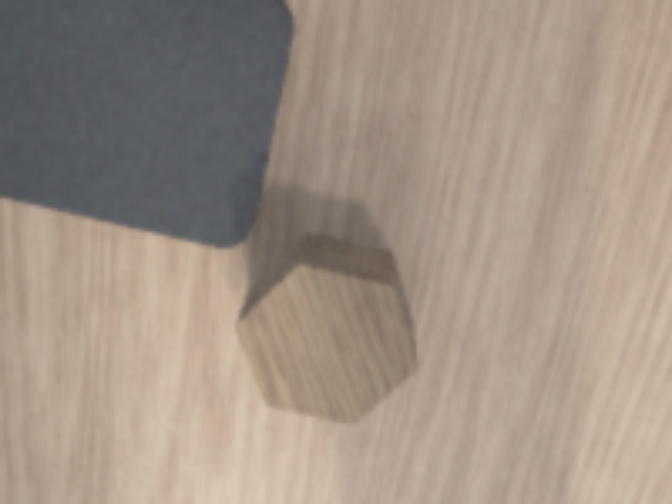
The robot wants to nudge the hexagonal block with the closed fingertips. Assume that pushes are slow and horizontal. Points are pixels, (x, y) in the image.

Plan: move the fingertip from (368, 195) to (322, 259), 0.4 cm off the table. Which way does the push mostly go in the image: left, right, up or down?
down

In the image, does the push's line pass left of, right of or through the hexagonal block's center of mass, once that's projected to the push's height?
Left of it

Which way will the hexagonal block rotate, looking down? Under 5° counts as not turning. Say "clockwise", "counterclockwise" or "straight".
counterclockwise
